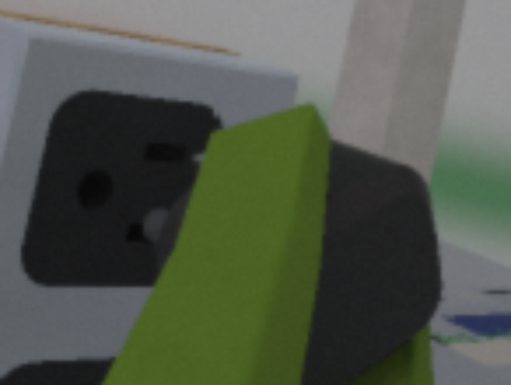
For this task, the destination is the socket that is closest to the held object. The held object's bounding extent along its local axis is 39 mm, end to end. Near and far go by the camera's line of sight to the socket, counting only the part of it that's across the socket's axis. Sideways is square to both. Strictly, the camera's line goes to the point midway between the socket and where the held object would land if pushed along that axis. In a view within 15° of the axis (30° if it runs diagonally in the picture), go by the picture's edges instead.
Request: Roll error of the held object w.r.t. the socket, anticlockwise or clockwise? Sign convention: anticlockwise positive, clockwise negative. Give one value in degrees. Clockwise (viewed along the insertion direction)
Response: 28

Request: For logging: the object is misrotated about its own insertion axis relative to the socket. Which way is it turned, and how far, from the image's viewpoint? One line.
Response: counterclockwise 28 degrees

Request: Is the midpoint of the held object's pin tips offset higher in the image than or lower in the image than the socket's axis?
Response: Higher

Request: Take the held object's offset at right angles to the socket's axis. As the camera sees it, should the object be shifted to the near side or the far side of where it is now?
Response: the near side

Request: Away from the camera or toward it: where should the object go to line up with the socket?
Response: Toward it
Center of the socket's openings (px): [128, 191]
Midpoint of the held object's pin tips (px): [188, 206]
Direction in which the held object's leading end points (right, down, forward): [-0.63, -0.08, 0.77]
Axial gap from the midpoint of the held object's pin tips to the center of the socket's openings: 10.0 mm
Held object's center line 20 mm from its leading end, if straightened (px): [270, 247]
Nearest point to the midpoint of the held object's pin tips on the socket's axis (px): [163, 209]
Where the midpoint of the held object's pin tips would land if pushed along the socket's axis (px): [153, 188]
